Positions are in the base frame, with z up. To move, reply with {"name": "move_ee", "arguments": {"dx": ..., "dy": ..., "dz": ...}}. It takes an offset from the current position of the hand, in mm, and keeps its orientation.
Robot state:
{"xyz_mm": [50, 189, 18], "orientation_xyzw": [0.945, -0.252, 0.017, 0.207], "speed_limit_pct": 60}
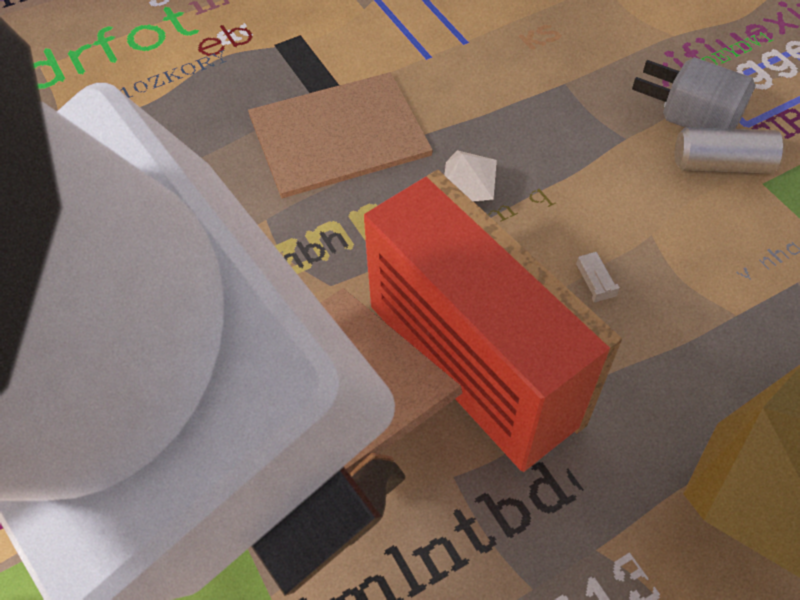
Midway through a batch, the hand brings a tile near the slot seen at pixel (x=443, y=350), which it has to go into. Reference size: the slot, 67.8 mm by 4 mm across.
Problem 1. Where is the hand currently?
[50, 189, 18]
